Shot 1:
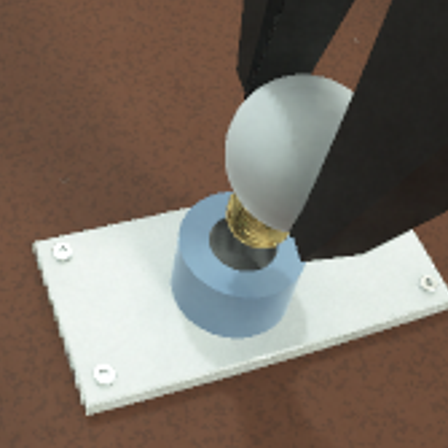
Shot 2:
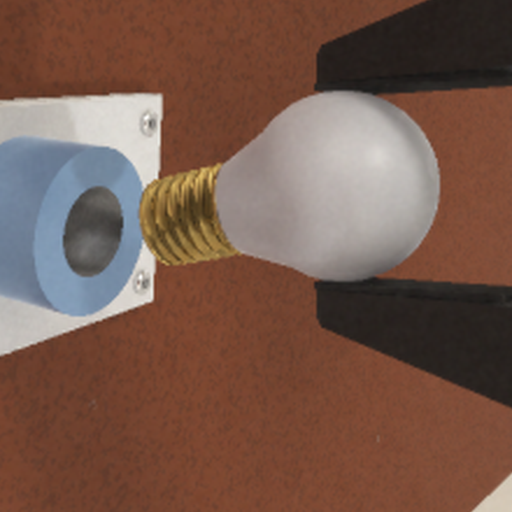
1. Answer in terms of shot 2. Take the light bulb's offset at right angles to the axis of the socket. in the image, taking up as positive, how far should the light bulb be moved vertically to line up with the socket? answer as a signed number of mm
-3.6 mm
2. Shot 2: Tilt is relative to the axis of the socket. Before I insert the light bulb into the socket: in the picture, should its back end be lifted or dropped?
Dropped
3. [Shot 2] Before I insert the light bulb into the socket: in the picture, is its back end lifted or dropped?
Lifted
